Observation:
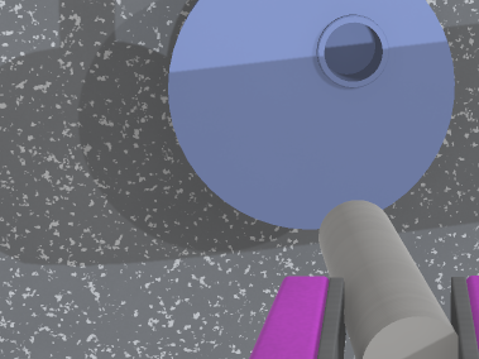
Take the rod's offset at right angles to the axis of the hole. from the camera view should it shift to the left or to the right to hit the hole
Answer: to the right
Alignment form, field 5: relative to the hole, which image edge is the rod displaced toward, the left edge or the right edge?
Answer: Left edge
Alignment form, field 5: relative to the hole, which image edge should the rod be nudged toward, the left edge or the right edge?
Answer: Right edge
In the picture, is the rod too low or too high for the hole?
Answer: It's too low in the picture.
